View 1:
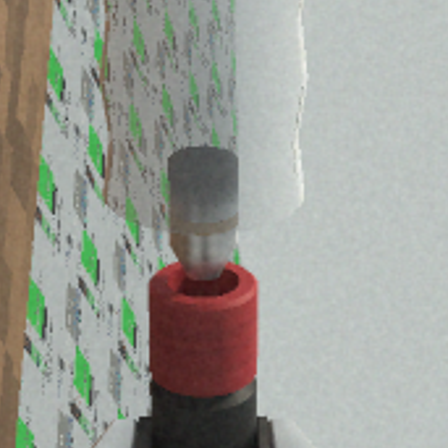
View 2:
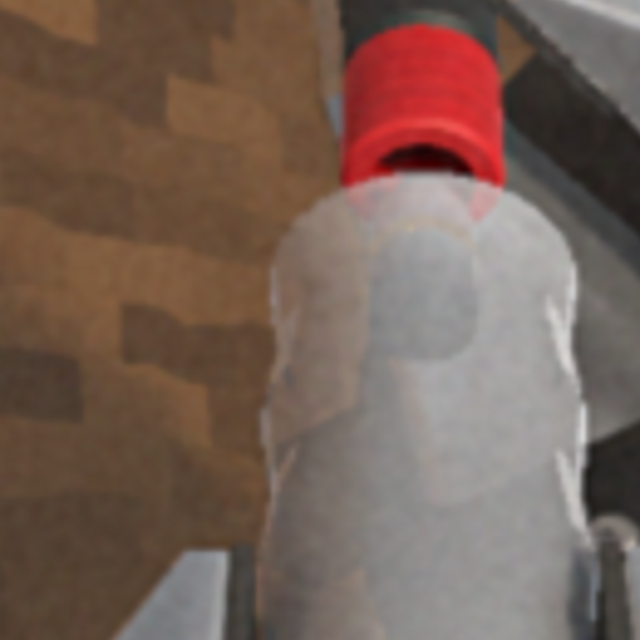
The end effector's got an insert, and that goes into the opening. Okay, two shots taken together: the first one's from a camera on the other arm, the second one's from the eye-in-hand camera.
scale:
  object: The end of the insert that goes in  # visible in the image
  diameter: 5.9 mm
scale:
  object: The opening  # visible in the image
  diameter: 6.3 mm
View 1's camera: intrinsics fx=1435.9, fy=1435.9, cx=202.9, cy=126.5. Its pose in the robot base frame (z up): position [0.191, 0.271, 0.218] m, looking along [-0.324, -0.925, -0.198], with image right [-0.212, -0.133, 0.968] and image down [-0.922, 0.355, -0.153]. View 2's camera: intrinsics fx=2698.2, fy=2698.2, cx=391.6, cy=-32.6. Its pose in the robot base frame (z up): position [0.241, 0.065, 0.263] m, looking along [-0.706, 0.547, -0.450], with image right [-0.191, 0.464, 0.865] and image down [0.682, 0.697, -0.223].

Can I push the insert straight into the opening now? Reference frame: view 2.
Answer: Yes. It's lined up and straight, so guide it straight in.
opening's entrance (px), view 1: (203, 280)
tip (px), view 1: (203, 273)
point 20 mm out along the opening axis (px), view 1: (203, 62)
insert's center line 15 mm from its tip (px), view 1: (203, 110)
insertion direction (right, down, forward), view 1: [0.00, 0.93, 0.36]
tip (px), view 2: (422, 192)
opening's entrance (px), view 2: (421, 183)
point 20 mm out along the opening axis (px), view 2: (424, 443)
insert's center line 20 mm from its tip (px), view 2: (424, 454)
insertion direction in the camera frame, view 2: [0.00, -0.62, 0.79]
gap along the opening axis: 0.8 mm
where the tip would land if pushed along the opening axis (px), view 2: (421, 183)
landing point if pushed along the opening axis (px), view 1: (203, 280)
